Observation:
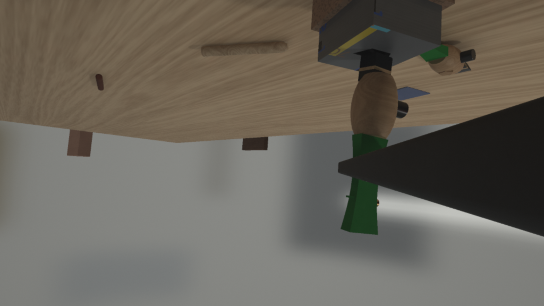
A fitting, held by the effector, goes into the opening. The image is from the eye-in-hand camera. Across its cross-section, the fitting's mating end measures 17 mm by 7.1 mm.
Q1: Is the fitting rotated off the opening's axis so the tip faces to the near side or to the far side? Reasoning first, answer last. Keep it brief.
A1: If it were straight, the fitting would be seen about 67° from end-on
It's seen about 64° from end-on
Its tail end leans 67 - 64 = 3° to the near side, so its tip points to the far side
Final answer: far side
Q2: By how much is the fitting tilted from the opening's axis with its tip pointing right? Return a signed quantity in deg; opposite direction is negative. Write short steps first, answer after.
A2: Tip at (379, 57)
50 mm back along its center line: (368, 155)
If it were straight, that would be at (374, 156)
The difference has a component of 6.8 px left
At about 2.19 px/mm, that's 6.8 / 2.19 = 3.1 mm
Its tail end leans asin(3.1 / 50) = 4° that way, so its tip points right
Final answer: +4
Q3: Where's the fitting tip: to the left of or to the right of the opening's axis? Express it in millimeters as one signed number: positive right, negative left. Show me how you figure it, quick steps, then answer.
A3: Tip at (379, 57), opening at (375, 54)
Gap along the axis ≈ 1.8 mm
Pushed straight in, it lands at (379, 53)
Its miss has a component of 4.5 px right
Scale that way ≈ 2.13 px/mm
Offset = 4.5 / 2.13 = 2.1 mm
Final answer: +2.1
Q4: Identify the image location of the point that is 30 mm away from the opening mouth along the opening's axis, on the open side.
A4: (372, 113)
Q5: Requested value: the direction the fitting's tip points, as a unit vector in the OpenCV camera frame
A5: [0.15, -0.98, 0.10]
